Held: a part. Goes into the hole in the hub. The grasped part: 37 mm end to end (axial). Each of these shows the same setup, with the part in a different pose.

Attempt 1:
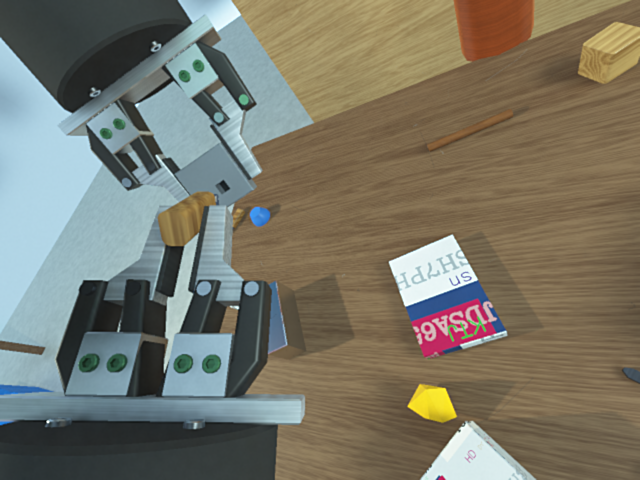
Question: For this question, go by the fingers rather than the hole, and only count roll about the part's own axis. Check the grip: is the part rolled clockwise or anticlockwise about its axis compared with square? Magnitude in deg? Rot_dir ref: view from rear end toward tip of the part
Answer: 2° clockwise
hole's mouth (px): (222, 187)
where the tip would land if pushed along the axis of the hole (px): (225, 191)

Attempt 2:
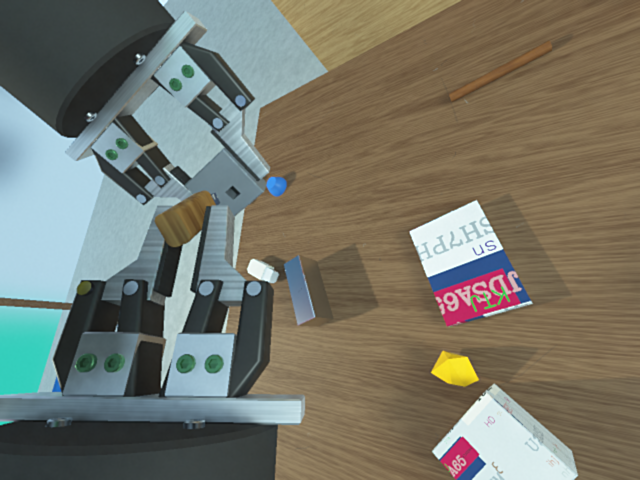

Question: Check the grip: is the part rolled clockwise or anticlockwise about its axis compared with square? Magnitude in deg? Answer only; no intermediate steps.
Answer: 19° anticlockwise
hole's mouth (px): (232, 192)
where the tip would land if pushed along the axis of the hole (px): (225, 184)
